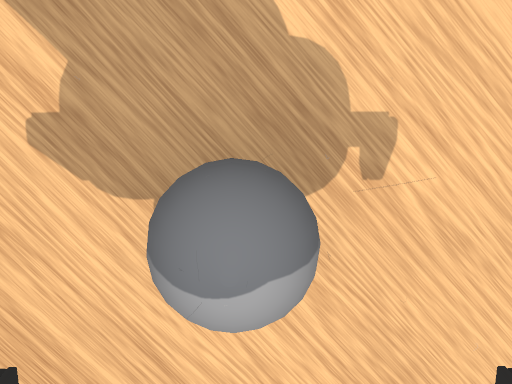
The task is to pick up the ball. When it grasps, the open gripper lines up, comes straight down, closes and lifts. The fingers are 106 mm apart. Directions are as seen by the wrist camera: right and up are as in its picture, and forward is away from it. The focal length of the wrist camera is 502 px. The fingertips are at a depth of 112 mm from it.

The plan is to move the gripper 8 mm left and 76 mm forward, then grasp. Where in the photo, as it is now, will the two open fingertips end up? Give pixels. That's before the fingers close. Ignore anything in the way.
[93, 304] and [376, 303]

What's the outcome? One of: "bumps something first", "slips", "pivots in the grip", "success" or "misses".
slips

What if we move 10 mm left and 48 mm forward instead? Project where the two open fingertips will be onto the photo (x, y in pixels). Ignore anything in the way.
[57, 323] and [389, 322]

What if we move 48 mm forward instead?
[89, 323] and [423, 323]
